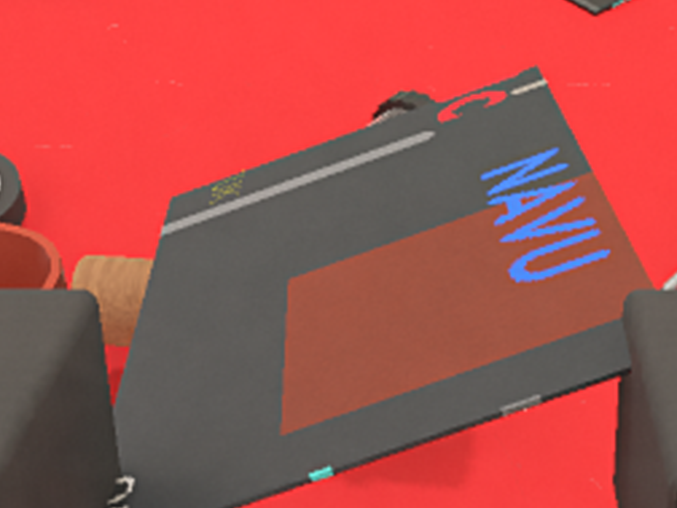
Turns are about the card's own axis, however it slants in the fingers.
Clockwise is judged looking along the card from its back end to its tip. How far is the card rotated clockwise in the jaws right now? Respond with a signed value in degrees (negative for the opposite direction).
-19

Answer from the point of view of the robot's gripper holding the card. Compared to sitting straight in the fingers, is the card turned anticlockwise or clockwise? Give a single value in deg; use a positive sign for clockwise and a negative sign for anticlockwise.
-19

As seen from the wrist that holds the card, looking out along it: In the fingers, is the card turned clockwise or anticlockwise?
Anticlockwise

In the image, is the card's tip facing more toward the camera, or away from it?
Away

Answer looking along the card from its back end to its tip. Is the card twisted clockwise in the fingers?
No
